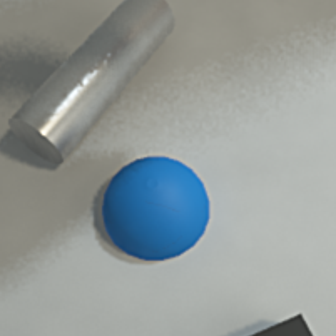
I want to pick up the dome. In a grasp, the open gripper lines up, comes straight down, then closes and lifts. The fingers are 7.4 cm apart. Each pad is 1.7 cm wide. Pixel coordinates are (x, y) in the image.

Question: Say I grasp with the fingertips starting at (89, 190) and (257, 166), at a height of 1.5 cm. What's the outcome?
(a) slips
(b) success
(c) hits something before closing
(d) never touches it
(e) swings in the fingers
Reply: a
